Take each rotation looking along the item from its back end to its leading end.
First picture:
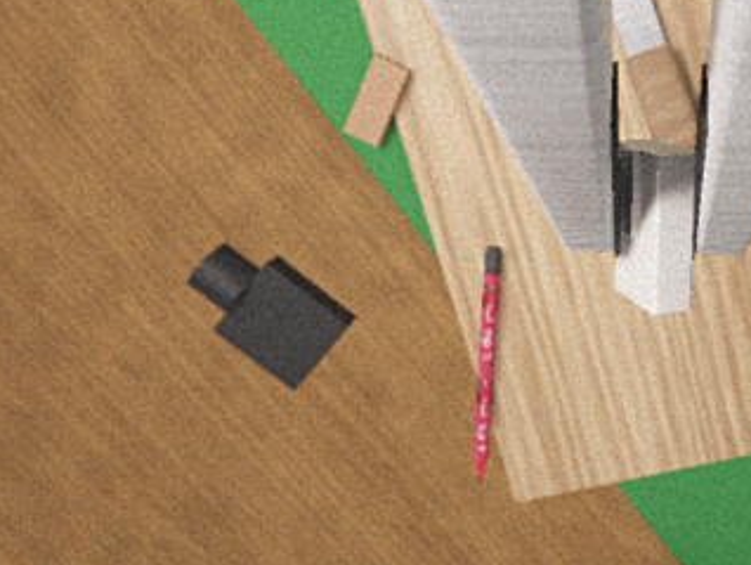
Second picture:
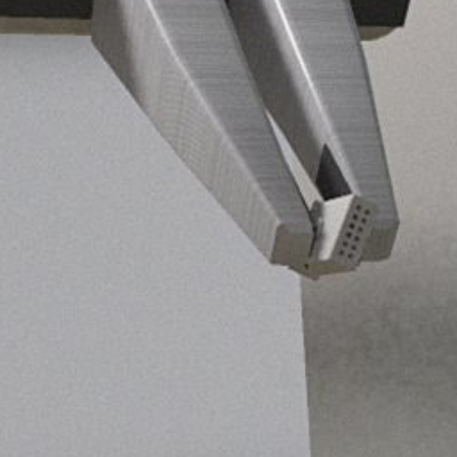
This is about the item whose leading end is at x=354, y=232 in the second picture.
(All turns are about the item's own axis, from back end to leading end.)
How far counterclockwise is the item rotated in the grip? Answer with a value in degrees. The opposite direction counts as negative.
26

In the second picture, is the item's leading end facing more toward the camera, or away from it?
toward

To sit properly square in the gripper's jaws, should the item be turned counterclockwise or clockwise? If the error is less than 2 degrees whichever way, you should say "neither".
clockwise
